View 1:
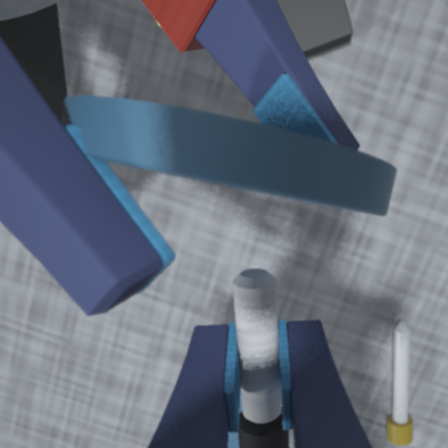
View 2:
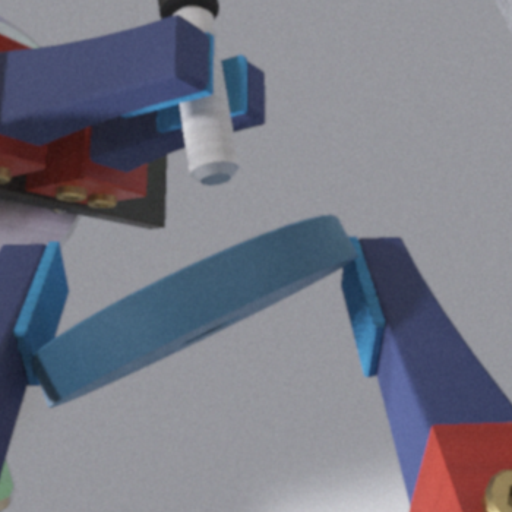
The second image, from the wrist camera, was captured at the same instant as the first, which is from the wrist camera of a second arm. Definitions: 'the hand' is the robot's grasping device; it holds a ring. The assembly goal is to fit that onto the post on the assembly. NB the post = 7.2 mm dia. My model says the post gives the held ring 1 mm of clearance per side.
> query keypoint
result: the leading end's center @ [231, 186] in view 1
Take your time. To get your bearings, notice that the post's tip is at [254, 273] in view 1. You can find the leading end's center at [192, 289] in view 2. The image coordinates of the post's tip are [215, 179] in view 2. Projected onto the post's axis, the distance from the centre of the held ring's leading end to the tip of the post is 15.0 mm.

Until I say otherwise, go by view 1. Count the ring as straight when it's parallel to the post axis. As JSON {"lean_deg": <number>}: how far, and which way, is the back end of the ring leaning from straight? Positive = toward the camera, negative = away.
{"lean_deg": -10}

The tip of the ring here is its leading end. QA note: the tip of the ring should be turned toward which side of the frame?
Right

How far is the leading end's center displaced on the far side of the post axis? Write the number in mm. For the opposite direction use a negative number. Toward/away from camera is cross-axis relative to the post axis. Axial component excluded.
-5

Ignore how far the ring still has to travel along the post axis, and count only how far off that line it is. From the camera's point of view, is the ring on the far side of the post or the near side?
The near side

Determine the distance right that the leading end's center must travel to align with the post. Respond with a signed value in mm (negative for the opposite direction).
+3
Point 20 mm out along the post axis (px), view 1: [246, 145]
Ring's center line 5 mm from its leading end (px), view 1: [237, 150]
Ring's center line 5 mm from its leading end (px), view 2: [207, 323]
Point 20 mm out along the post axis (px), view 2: [237, 319]
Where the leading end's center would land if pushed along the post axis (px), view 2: [178, 187]
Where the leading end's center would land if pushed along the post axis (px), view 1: [238, 285]
